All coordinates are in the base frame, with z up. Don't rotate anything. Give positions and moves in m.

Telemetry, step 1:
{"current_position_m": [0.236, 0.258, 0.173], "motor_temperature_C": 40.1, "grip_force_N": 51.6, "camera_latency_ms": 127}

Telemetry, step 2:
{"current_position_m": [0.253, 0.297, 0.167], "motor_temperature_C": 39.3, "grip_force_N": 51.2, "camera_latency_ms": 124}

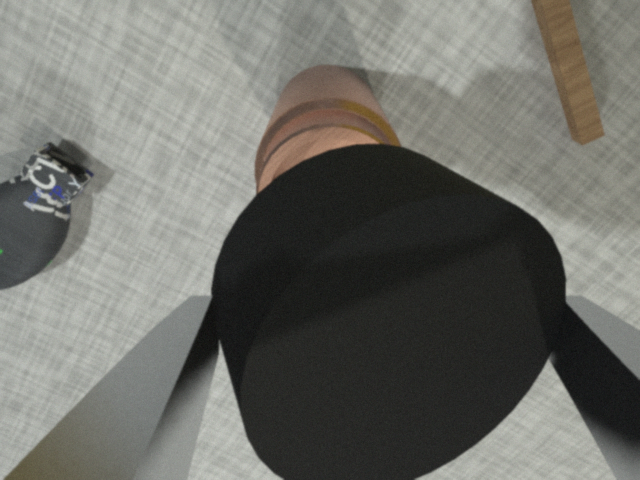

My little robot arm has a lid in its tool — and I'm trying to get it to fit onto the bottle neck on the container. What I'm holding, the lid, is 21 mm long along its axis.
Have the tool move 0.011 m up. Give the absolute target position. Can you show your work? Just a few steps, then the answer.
Now at [0.253, 0.297, 0.167]
Move by [0.000, 0.000, 0.011]
x: 0.253 + 0.000 = 0.253
y: 0.297 + 0.000 = 0.297
z: 0.167 + 0.011 = 0.178
Final answer: [0.253, 0.297, 0.178]
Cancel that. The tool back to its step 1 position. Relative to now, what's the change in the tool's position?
[-0.017, -0.039, 0.006]
